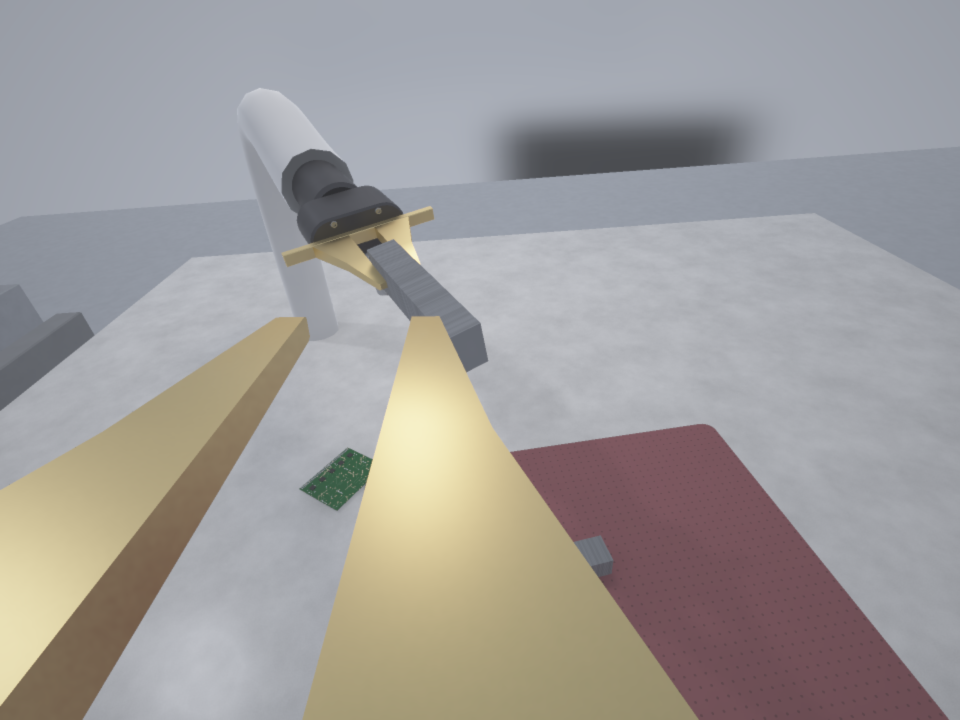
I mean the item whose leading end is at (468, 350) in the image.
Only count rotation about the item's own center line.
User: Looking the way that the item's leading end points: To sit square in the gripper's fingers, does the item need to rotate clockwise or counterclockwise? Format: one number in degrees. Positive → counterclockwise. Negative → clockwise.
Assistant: 4.2
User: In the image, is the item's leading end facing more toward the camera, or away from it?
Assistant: Toward
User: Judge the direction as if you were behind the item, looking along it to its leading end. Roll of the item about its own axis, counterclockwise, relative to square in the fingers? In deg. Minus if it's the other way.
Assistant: -4.2
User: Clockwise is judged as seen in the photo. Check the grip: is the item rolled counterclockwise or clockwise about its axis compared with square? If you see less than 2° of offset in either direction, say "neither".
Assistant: Counterclockwise
